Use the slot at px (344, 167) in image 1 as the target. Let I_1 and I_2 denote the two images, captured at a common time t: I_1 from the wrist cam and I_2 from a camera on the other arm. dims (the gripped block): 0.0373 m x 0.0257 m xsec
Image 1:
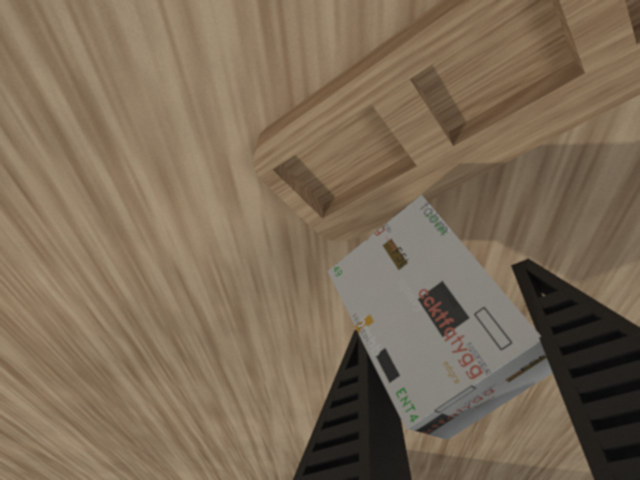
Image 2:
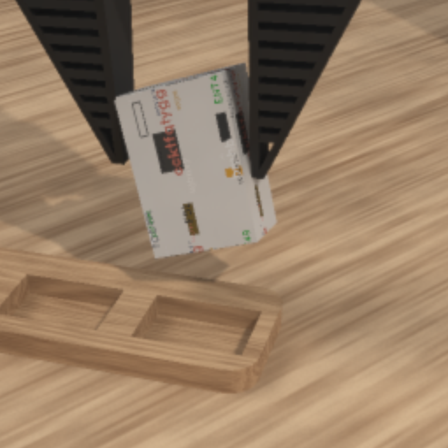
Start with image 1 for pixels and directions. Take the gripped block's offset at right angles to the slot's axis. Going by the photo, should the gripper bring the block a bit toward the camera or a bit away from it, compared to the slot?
A bit toward the camera, 22 mm.
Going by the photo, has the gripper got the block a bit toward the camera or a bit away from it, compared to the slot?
A bit away from the camera, 22 mm.
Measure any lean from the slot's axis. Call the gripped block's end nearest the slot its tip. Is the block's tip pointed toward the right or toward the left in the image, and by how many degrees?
Toward the left, 21°
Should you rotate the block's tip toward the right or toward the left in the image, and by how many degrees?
Toward the right, 21°
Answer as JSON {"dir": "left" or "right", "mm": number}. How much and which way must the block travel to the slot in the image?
{"dir": "left", "mm": 13}
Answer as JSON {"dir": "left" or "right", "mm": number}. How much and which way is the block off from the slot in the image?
{"dir": "right", "mm": 13}
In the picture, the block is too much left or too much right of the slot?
Too much right
